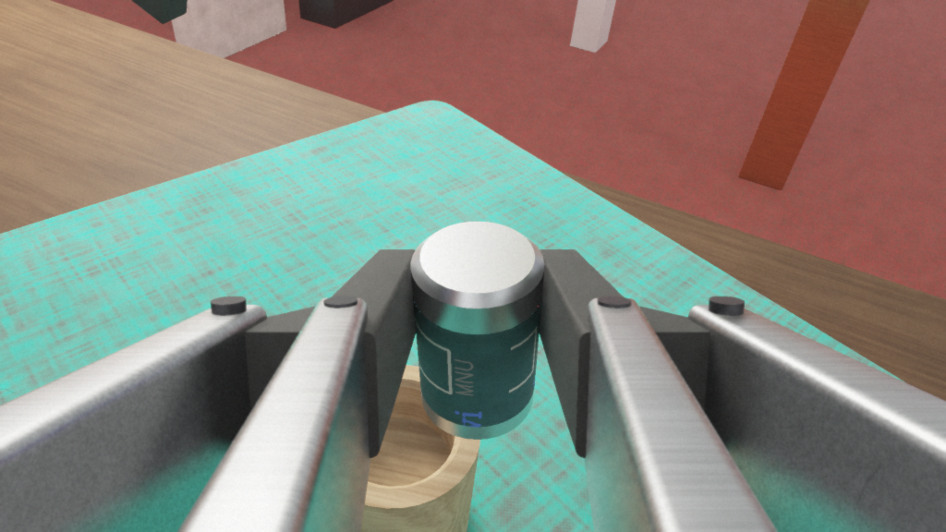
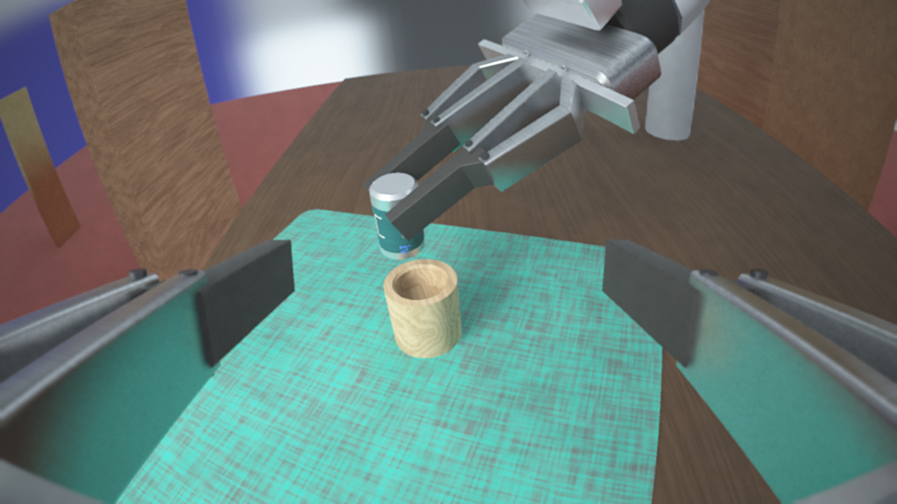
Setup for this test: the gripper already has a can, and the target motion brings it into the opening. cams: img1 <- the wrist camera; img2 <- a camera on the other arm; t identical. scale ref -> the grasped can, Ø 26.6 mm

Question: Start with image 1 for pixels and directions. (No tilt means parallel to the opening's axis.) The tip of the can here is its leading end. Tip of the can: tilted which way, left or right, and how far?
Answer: 4.9° to the right
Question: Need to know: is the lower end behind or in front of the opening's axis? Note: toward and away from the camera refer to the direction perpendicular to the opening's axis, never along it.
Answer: Behind
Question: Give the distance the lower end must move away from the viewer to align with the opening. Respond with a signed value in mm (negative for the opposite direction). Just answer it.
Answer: -1.0
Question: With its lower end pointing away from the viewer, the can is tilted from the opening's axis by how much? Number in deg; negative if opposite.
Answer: -0.8
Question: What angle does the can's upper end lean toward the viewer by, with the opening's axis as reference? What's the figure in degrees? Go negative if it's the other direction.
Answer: -0.8
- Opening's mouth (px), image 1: [396, 429]
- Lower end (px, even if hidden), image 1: [477, 398]
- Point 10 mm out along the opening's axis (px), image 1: [396, 404]
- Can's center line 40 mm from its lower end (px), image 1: [477, 269]
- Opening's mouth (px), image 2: [420, 281]
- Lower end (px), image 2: [402, 247]
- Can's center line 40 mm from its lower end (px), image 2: [394, 189]
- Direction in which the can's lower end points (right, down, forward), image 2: [0.05, 0.76, 0.64]
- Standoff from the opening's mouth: 13.0 mm
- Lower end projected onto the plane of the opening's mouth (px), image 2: [405, 264]
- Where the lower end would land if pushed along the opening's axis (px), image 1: [473, 430]
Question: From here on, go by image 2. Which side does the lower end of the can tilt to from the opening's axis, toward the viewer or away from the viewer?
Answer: Away
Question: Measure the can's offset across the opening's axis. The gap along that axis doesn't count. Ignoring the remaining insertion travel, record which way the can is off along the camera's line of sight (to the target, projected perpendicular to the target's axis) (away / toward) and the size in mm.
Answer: Away, 18.1 mm
